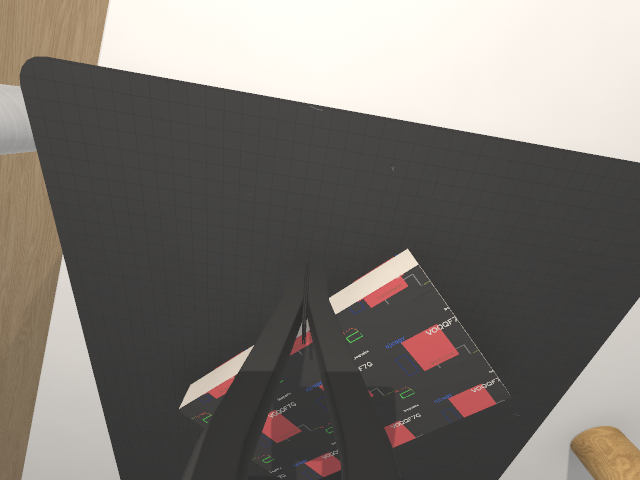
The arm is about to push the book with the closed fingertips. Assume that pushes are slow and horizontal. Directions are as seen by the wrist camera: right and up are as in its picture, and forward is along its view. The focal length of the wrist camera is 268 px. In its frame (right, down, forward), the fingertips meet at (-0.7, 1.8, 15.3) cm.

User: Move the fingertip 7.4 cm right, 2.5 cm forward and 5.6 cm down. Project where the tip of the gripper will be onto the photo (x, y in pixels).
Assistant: (421, 352)

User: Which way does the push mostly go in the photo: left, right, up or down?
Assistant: right

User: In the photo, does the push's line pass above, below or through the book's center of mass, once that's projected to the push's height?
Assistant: Above it

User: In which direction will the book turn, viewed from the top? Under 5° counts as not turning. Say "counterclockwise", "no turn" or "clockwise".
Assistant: clockwise

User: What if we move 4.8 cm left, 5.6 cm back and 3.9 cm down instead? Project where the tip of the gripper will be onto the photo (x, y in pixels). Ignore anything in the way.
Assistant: (167, 399)
